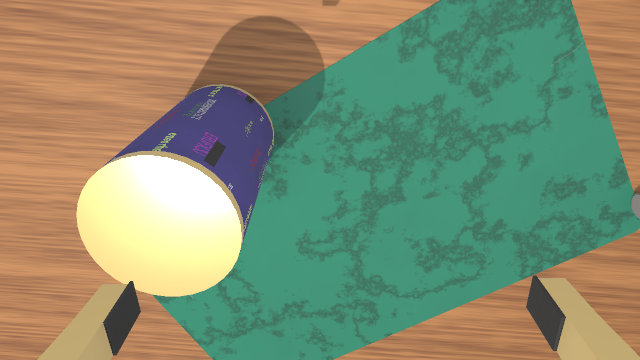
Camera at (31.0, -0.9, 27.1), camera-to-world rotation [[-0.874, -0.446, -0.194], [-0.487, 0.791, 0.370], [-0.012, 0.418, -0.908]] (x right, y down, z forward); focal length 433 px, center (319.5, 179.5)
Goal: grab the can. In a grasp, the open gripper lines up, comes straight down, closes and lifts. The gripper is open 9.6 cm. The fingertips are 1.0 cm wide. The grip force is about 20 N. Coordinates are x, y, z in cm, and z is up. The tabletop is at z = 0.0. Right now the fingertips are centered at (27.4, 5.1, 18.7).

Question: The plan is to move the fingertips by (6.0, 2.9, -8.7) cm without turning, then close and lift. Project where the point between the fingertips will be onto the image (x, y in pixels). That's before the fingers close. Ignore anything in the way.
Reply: (171, 150)

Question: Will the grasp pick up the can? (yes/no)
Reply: no

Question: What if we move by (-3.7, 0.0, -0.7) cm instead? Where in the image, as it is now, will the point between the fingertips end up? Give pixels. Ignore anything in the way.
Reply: (446, 330)

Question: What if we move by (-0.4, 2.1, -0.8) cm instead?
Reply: (305, 332)

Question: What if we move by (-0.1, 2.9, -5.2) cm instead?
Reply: (294, 256)

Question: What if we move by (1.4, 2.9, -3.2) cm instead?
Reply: (249, 274)
